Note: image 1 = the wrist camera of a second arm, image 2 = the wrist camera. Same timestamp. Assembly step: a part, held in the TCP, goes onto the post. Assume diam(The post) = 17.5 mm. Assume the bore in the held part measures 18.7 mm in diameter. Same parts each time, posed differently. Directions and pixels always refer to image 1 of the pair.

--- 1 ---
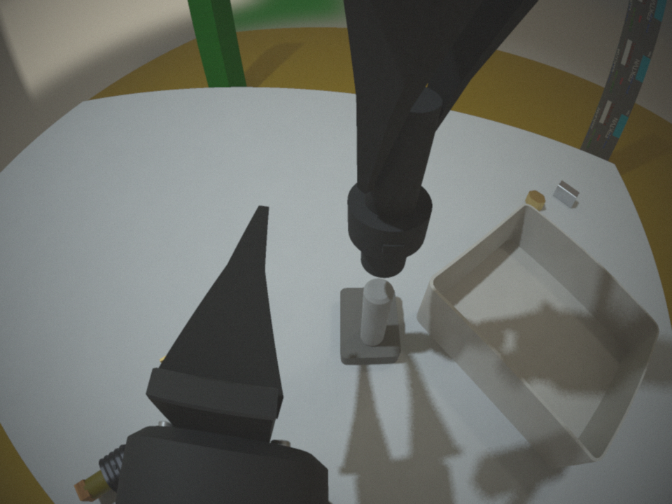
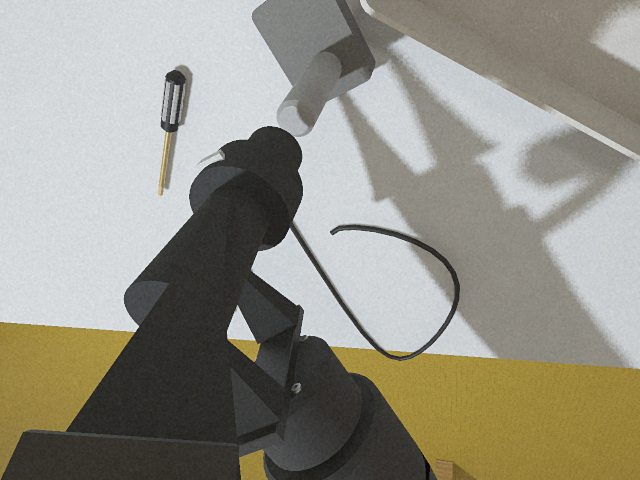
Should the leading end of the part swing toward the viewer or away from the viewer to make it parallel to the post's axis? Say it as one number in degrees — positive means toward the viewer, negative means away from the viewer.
0
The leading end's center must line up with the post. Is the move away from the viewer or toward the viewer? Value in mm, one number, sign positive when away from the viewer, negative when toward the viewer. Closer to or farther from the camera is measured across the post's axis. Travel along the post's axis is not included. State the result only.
0
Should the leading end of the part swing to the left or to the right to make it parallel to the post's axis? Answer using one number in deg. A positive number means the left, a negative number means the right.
0
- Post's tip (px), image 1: (379, 289)
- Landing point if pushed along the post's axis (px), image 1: (379, 289)
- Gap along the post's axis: 28 mm

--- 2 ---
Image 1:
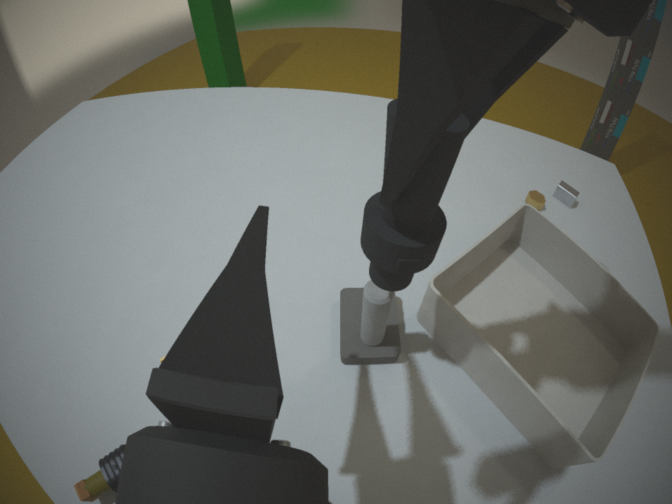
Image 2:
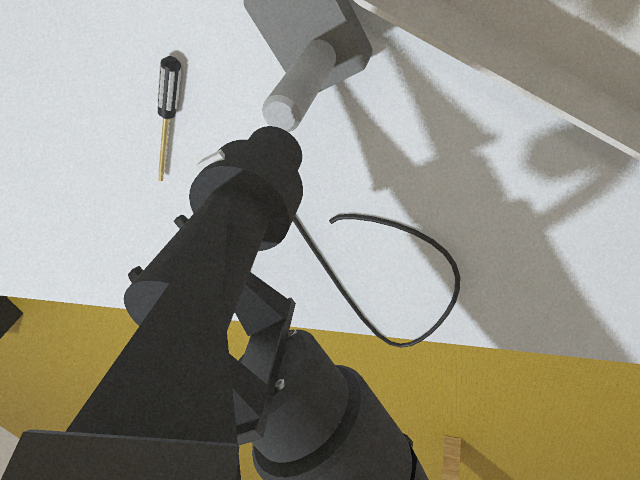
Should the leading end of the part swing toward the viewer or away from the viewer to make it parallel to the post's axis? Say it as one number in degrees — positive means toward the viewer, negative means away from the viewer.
-2
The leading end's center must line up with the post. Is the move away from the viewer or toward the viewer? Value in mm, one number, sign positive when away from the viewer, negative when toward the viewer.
+4
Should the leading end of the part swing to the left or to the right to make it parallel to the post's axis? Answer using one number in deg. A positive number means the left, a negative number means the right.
-3
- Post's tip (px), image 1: (379, 289)
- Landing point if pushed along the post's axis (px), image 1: (386, 296)
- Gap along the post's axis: 23 mm
